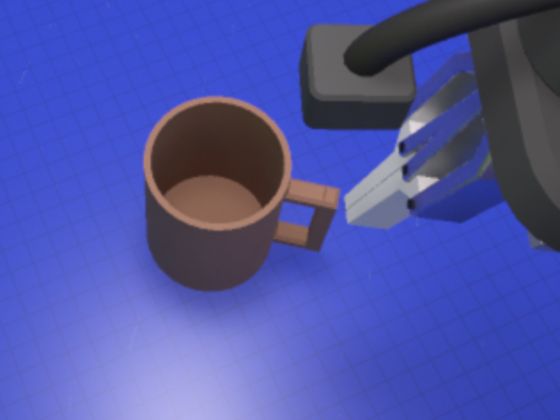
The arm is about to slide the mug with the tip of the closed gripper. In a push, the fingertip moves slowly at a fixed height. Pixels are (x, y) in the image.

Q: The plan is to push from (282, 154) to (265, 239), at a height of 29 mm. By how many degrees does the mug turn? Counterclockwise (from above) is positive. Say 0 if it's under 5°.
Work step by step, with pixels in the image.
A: In the image, it goes mostly down.
The center of mass is at (223, 205). Projected to the push's height, it's at (221, 214).
The push's line passes right of the center of mass.
Pushing down, right of the center of mass, turns it clockwise.
Answer: -36
